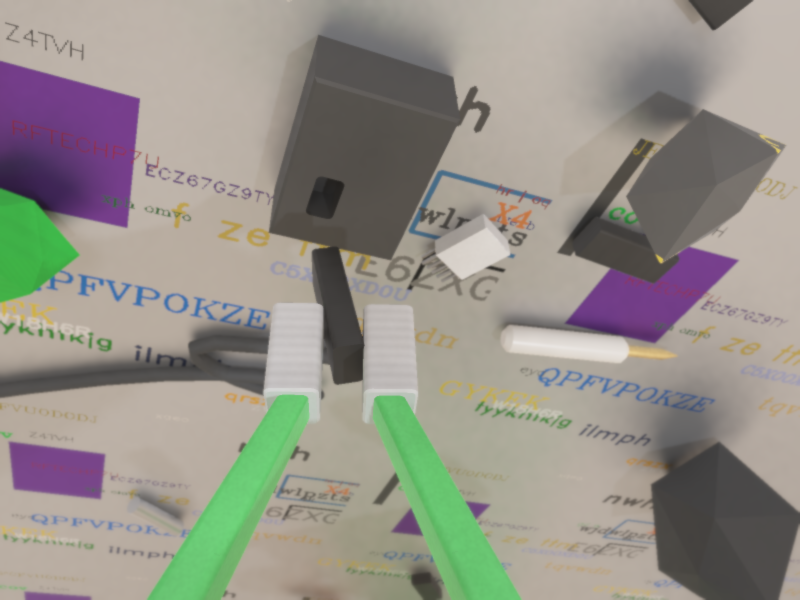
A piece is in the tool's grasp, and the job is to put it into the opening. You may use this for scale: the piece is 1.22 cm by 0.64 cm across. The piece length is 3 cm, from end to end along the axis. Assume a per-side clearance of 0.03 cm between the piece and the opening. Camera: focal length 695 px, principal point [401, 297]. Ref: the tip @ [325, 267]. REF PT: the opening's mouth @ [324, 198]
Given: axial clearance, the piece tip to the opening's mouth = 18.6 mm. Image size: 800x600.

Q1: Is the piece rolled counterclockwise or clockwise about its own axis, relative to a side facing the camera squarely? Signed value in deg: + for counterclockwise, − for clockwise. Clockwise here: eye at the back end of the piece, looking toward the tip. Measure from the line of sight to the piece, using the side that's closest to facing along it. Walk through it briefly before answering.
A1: Across its tip, its midline runs from [312, 268] to [339, 265]
Square to the camera, that would run from [312, 270] to [339, 264]
So it's rolled about 9° clockwise
Answer: -9
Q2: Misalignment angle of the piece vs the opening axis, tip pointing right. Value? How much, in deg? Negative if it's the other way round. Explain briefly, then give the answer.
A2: Tip at [325, 267]
20 mm back along its center line: [340, 329]
If it were straight, that would be at [322, 334]
The difference has a component of 17.9 px right
At about 4.7 px/mm, that's 17.9 / 4.7 = 3.8 mm
Its back end leans asin(3.8 / 20) = 11° that way, so its tip points left
Answer: -11
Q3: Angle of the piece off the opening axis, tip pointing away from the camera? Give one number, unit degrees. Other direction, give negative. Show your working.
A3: Tip at [325, 267]
20 mm back along its center line: [340, 329]
If it were straight, that would be at [322, 334]
The difference has a component of 3.8 px closer to the camera
At about 2.93 px/mm, that's 3.8 / 2.93 = 1.3 mm
Its back end leans asin(1.3 / 20) = 4° that way, so its tip points farther from the camera
Answer: 4
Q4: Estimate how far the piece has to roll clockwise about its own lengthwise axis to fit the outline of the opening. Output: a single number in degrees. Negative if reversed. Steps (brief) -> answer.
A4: Across its tip, its midline runs from [312, 268] to [339, 265]
Matched to the opening, that would run from [312, 265] to [338, 268]
So it's rolled about 16° counterclockwise
Answer: 16
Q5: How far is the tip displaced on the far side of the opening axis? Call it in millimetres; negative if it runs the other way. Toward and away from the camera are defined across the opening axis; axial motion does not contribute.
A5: 5.0
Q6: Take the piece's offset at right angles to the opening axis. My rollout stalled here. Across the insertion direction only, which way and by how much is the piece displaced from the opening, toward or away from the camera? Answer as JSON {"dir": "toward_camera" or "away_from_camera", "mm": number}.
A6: {"dir": "away_from_camera", "mm": 5.0}
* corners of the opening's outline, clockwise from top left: [317, 175], [346, 182], [331, 220], [304, 213]
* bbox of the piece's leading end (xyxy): [311, 245, 339, 287]
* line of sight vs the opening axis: 40 degrees
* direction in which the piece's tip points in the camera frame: [-0.23, -0.70, 0.67]
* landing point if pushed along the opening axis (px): [328, 213]
